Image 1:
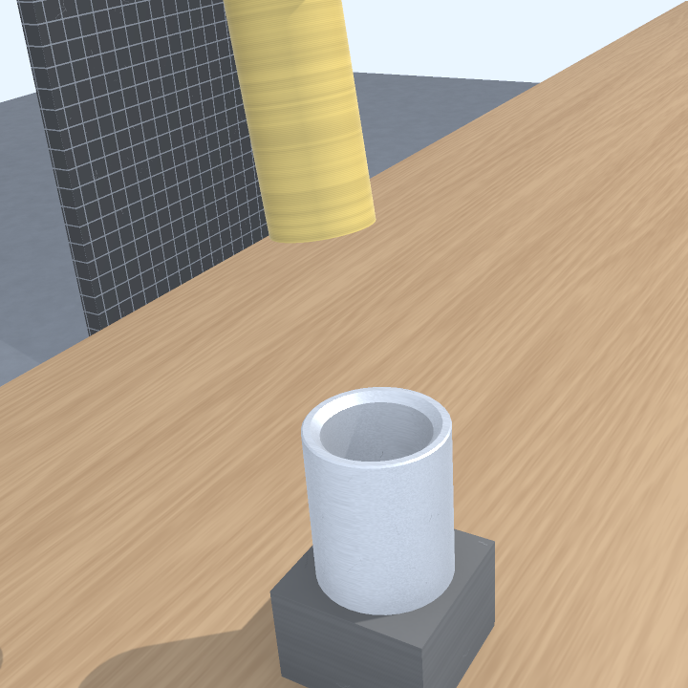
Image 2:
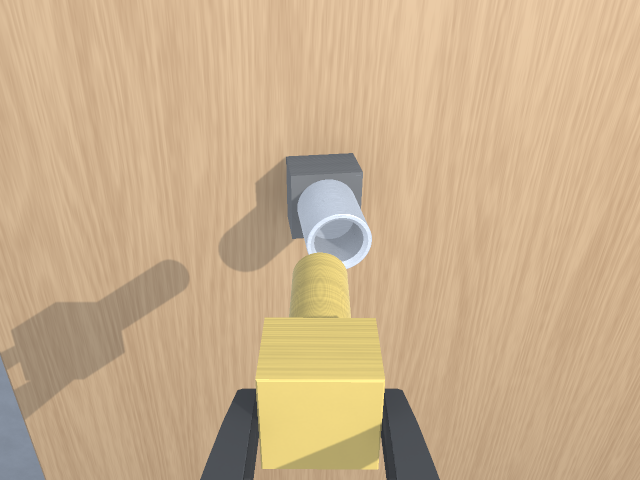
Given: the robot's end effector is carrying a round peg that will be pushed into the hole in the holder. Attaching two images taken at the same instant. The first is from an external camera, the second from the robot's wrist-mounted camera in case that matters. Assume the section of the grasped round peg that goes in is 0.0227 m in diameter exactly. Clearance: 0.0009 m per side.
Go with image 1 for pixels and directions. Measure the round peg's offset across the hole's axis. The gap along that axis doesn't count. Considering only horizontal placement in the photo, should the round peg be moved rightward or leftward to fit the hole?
It should be moved rightward.
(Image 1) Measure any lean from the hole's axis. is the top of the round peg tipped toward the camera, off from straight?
no
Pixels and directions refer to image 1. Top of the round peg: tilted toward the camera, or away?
Away
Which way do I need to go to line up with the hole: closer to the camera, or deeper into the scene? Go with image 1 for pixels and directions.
Closer to the camera.
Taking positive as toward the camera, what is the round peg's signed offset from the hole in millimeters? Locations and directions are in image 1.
-16 mm
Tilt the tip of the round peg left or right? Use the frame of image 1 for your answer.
Left
